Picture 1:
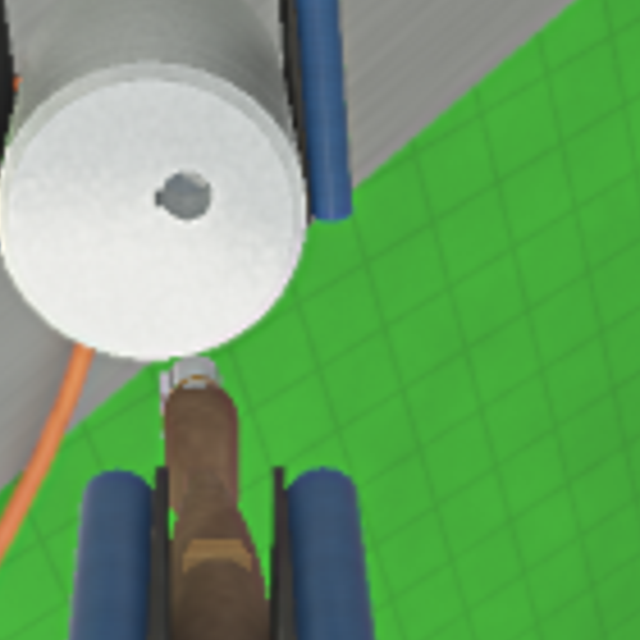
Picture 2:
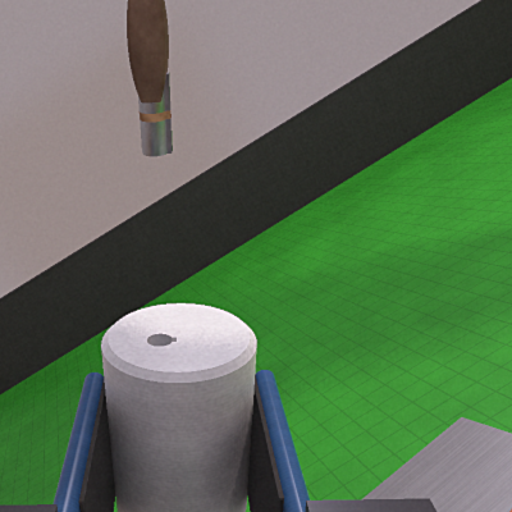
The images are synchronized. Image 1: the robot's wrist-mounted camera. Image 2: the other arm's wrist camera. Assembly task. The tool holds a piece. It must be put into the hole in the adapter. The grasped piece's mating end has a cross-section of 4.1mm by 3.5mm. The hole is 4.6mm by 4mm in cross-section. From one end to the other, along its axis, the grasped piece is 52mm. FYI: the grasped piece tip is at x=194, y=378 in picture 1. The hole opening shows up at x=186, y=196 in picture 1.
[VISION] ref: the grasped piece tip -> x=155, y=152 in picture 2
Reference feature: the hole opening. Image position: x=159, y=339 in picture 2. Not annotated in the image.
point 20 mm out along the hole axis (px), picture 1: x=189, y=288
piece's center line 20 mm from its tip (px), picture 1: x=205, y=493
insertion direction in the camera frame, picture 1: [-0.03, -0.42, 0.91]
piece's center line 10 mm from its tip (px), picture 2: x=150, y=70
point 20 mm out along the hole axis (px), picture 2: x=155, y=209
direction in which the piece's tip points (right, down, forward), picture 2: [0.04, 0.80, 0.60]
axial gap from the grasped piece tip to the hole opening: 26.5 mm
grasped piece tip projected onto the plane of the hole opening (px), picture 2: x=161, y=327
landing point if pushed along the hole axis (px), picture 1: x=190, y=244
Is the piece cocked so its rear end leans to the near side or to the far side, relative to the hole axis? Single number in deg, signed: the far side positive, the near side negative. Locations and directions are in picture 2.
-3
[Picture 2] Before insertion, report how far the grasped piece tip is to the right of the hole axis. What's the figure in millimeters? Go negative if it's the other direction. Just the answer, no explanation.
+0.3
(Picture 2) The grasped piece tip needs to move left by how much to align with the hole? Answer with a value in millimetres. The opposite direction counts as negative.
+0.3
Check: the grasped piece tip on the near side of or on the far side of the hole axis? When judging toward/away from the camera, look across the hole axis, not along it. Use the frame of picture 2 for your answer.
far side
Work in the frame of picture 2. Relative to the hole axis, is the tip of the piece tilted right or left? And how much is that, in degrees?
2° right
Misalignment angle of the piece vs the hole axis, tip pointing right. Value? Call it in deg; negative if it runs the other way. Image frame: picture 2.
+2
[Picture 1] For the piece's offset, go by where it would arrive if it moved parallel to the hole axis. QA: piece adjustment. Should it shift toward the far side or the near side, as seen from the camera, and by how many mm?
Near side, 4.0 mm
